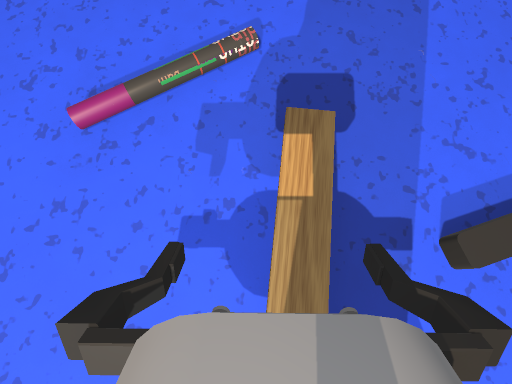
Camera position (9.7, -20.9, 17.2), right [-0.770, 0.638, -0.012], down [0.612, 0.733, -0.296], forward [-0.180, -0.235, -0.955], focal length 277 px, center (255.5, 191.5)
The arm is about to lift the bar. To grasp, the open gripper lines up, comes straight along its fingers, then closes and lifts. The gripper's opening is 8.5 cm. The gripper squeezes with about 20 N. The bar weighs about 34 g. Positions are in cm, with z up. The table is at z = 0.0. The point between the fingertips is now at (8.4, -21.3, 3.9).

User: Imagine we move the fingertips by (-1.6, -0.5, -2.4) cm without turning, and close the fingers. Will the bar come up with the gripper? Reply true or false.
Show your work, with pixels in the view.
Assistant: Open fingertips: (212, 229) and (361, 230)
Their height above the table: 1.5 cm
Way in: clear.
The fingers overlap it by 0.1 cm from their tips.
They meet a corner or a slope.
That's too steep for friction to hold.
Answer: false

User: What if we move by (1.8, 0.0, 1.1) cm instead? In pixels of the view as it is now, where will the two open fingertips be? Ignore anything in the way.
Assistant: (143, 276) and (342, 278)

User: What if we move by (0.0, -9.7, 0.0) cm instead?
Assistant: (84, 115) and (236, 115)

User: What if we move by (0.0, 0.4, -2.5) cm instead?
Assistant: (200, 260) and (352, 261)

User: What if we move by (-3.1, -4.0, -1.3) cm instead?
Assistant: (193, 163) and (342, 164)

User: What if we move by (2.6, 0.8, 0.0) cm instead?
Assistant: (148, 300) and (336, 303)

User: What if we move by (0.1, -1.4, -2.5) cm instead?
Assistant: (179, 236) and (328, 238)
